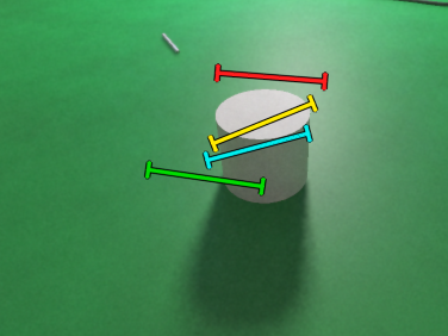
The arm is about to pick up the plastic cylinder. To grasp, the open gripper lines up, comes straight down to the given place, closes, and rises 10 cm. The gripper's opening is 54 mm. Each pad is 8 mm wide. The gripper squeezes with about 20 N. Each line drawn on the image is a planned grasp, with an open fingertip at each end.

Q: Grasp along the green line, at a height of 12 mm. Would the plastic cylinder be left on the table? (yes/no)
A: yes
